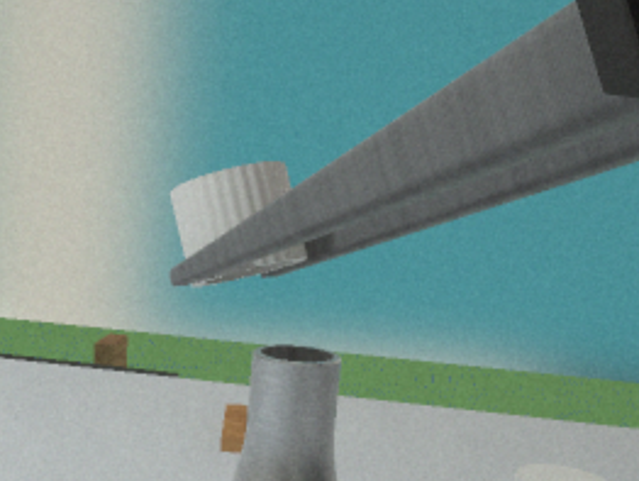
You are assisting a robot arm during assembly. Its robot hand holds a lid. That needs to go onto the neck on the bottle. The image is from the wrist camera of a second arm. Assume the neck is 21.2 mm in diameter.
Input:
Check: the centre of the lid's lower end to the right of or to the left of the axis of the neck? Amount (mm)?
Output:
left, 13 mm

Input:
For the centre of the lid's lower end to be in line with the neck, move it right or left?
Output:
right

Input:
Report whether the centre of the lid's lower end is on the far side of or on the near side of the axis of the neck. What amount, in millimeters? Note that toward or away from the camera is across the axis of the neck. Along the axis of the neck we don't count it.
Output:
Hard to tell from this view: somewhere between 3 mm to the far side and 16 mm to the far side. I'd look again from closer, or from another side.

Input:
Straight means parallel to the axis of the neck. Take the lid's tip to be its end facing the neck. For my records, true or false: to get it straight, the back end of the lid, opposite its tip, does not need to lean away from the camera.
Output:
True

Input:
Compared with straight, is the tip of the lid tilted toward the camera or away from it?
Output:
The tip is tilted 12° toward the camera.

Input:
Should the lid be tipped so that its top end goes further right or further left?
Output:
right

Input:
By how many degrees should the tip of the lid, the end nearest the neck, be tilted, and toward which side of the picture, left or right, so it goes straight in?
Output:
18° to the left

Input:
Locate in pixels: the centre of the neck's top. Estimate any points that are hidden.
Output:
(297, 353)

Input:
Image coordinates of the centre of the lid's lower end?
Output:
(249, 272)

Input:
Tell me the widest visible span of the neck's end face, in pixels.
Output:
86 px

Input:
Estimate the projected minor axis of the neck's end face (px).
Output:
18 px

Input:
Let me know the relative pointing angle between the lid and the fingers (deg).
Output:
85°

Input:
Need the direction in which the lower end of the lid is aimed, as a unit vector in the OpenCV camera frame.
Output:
[0.23, 0.97, 0.04]

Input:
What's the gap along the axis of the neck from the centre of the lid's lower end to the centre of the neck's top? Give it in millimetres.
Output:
18 mm

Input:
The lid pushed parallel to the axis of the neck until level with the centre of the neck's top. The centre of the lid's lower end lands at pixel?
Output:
(243, 345)
